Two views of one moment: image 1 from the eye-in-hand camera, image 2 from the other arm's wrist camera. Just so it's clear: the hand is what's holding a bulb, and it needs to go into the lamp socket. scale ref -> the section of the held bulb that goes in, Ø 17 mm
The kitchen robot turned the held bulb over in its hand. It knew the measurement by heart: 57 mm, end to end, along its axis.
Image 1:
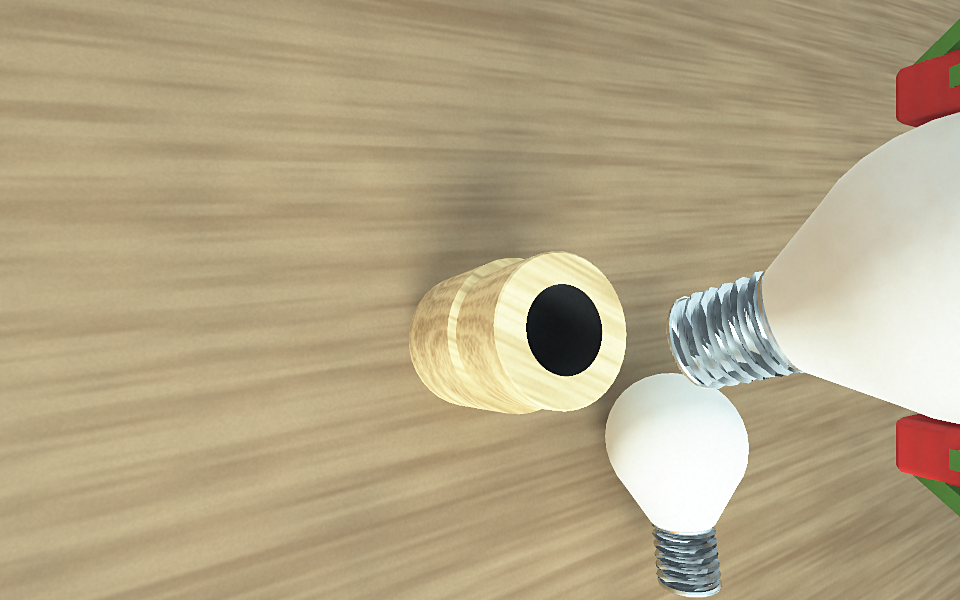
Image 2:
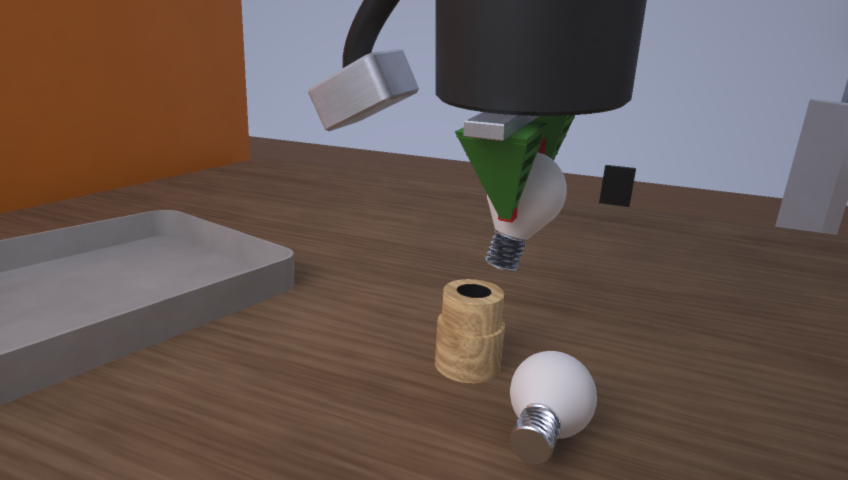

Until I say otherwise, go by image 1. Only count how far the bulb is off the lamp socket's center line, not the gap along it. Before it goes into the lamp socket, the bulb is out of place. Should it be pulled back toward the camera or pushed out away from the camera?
Pulled back
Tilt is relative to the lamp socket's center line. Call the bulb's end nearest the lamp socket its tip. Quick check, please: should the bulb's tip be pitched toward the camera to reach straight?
No
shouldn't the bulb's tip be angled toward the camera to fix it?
no
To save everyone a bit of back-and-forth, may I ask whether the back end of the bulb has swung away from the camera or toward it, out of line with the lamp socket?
Away
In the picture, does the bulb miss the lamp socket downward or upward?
It misses downward in the picture.
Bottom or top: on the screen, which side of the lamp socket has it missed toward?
bottom
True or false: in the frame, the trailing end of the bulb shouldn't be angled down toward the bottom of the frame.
False
